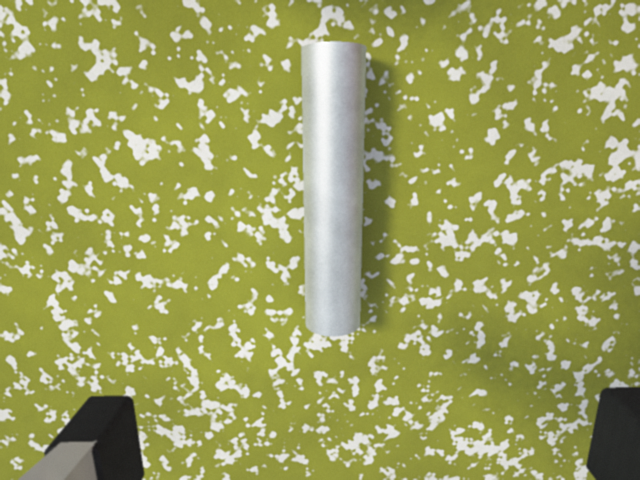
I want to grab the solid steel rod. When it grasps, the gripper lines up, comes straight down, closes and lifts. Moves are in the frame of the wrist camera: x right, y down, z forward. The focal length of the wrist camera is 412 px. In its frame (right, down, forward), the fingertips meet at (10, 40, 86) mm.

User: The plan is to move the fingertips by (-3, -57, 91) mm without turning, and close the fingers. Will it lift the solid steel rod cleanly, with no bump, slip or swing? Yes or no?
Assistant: No
